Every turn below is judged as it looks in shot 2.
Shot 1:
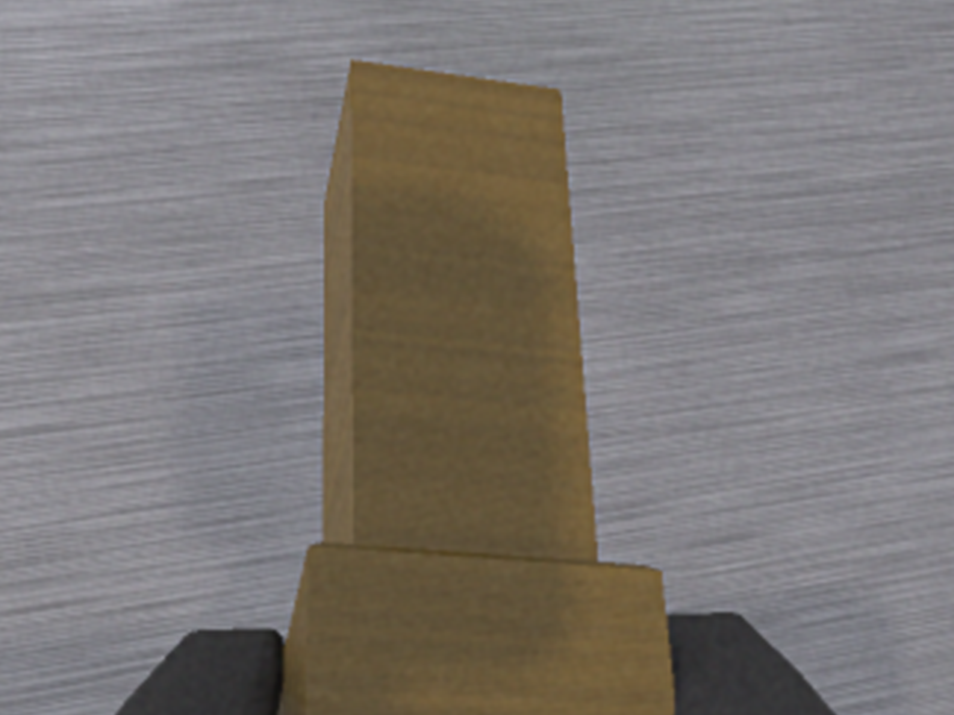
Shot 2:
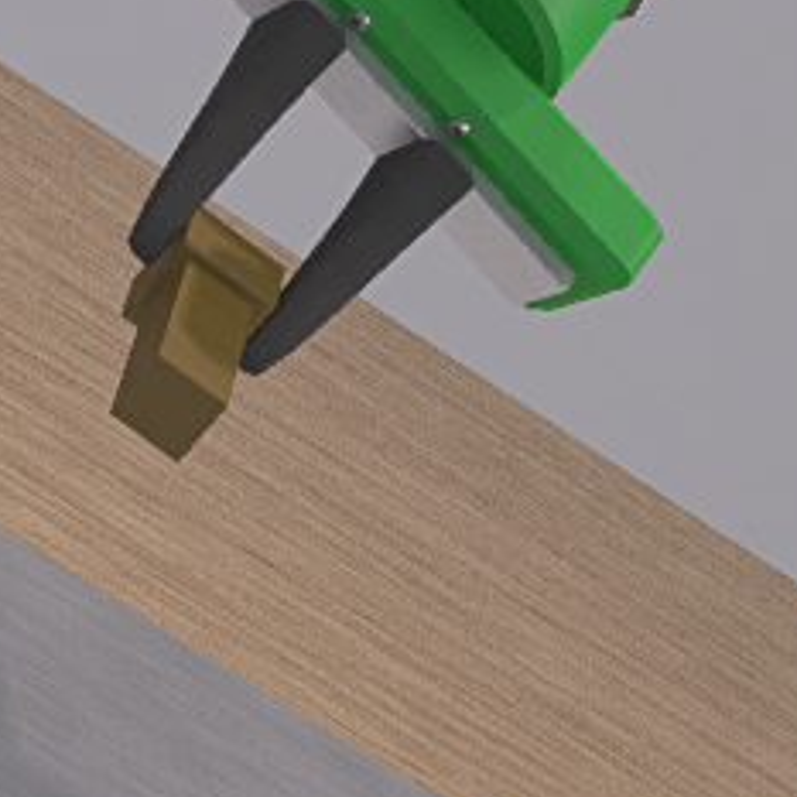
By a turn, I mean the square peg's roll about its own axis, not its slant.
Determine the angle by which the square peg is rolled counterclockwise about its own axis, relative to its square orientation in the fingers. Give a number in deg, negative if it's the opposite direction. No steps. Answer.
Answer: 11.8
